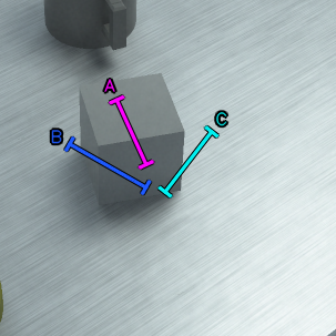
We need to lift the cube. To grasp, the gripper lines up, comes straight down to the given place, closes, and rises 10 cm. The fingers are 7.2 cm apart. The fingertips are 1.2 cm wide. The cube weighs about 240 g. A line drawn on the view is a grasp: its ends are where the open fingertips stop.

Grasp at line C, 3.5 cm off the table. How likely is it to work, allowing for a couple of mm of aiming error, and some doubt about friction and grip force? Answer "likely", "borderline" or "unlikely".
unlikely
